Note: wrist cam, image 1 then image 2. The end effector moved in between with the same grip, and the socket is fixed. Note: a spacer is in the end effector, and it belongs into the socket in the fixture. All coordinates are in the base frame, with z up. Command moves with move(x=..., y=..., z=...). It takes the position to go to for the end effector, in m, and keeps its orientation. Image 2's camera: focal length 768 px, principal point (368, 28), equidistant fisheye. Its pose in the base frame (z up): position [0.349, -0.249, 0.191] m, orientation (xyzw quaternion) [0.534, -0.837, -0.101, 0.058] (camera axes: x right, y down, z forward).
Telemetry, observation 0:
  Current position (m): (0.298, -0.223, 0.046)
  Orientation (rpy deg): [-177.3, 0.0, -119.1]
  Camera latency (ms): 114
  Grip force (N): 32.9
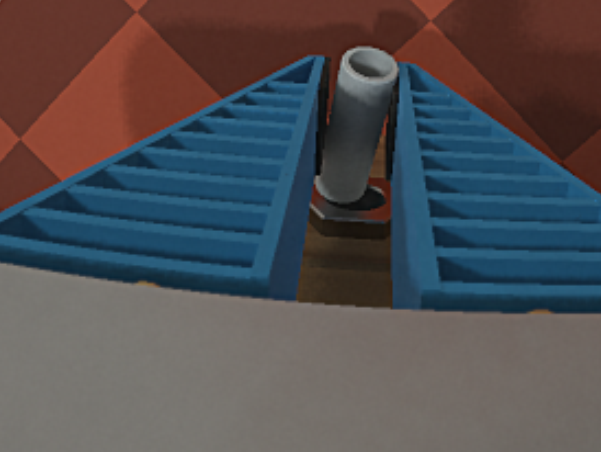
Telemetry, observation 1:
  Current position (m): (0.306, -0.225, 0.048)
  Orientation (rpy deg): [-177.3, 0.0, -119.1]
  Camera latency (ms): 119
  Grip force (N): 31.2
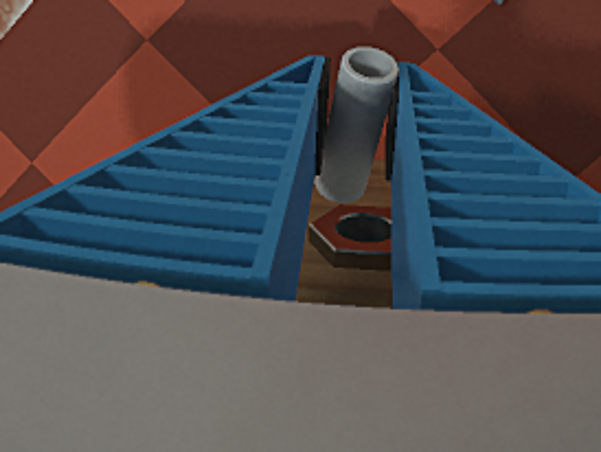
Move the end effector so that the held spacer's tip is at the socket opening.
move(x=0.295, y=-0.225, z=0.048)

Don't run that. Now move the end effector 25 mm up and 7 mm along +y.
move(x=0.306, y=-0.218, z=0.073)

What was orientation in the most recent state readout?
[-177.3, 0.0, -119.1]

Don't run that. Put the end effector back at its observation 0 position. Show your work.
Now at (0.306, -0.225, 0.048)
Move by (-0.008, 0.002, -0.002)
x: 0.306 - 0.008 = 0.298
y: -0.225 + 0.002 = -0.223
z: 0.048 - 0.002 = 0.046
Final answer: move(x=0.298, y=-0.223, z=0.046)
